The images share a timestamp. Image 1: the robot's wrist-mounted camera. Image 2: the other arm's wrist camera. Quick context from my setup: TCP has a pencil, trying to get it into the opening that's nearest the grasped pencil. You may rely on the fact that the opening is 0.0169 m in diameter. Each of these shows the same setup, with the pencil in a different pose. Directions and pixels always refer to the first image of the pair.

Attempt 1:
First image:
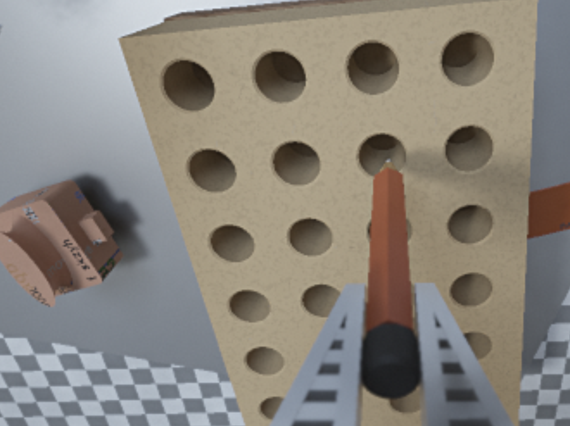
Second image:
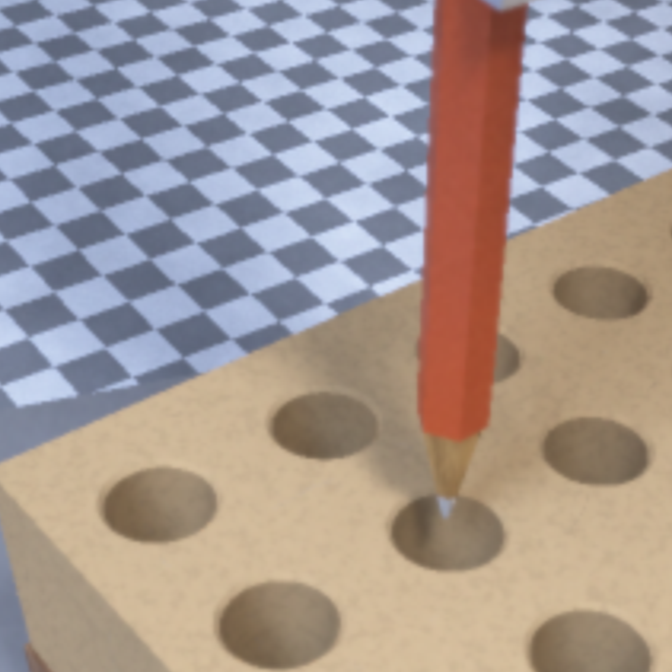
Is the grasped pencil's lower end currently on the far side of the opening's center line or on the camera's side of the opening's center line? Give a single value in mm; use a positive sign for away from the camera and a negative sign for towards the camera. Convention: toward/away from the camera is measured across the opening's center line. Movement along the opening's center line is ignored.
1.1
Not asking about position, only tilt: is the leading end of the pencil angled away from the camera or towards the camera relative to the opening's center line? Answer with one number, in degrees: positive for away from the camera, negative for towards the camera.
0
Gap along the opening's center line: 0.2 mm

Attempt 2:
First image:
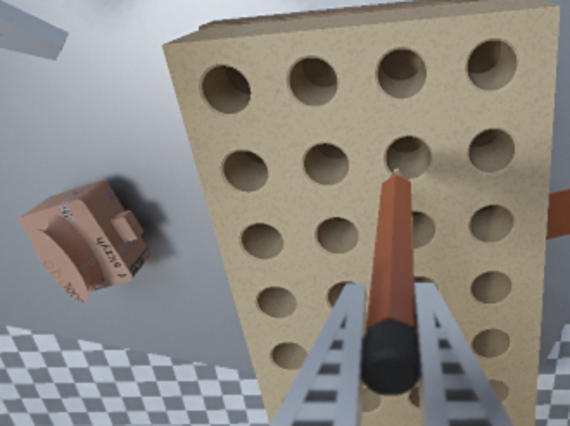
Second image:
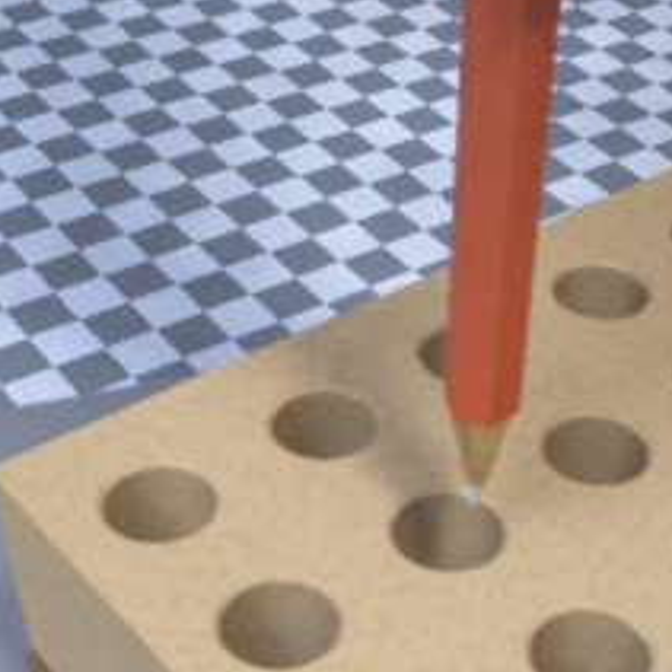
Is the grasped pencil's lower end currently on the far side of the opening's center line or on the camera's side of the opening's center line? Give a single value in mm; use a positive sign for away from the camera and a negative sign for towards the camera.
0.9
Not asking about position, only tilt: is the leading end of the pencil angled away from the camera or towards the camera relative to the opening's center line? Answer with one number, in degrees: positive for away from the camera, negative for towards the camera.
2
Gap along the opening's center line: 7.7 mm

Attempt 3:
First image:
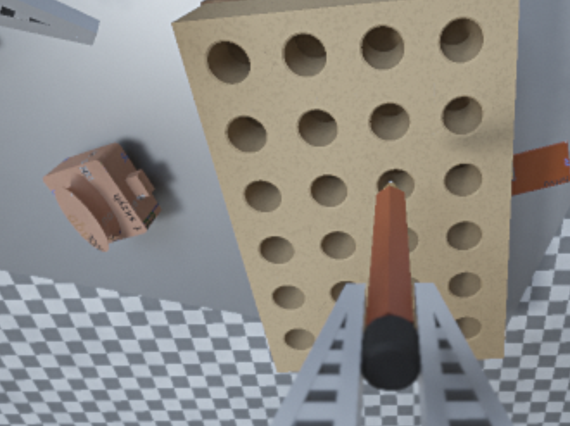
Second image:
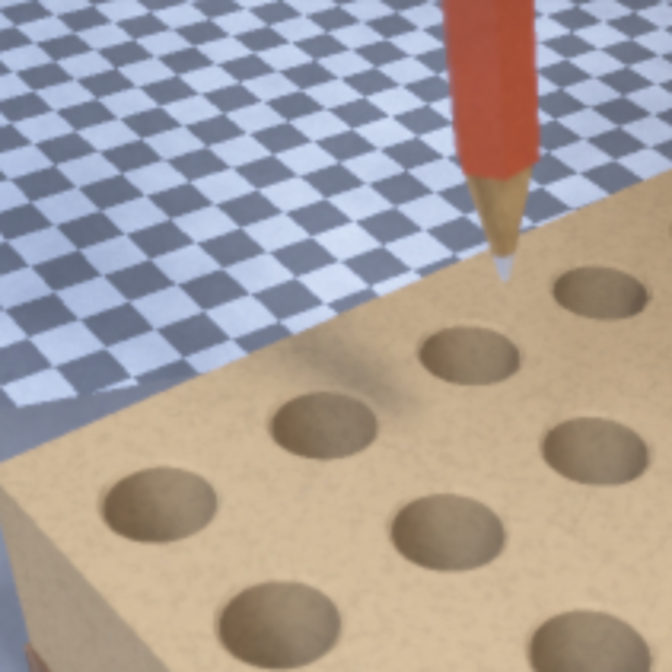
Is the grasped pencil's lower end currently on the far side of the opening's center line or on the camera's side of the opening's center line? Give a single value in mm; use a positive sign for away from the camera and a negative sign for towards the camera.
6.6
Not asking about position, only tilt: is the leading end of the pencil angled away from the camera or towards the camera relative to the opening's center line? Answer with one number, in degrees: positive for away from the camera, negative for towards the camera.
10
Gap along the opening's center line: 40.7 mm
